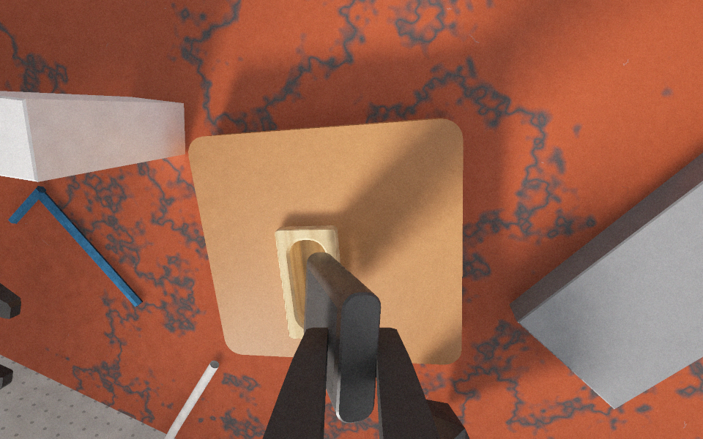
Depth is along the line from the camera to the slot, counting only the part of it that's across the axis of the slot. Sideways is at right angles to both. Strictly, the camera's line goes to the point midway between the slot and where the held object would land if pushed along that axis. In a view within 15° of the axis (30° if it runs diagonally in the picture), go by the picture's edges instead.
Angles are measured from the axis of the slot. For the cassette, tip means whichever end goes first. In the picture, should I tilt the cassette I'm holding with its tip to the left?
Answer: No

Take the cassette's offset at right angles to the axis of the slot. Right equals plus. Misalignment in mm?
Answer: 5.1 mm

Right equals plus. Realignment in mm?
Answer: -5.1 mm

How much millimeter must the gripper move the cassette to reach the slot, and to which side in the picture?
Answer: 5.1 mm to the left

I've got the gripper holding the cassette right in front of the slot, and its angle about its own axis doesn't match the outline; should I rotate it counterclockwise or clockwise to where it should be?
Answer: Rotate it 9° counterclockwise.

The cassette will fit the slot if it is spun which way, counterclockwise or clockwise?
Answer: counterclockwise

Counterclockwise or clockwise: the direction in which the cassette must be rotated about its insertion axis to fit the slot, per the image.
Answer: counterclockwise

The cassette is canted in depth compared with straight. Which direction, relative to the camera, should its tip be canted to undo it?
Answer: Toward the camera

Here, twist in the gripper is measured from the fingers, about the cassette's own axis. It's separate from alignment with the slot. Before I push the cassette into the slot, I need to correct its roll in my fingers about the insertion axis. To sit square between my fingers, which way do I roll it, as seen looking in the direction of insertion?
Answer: Counterclockwise
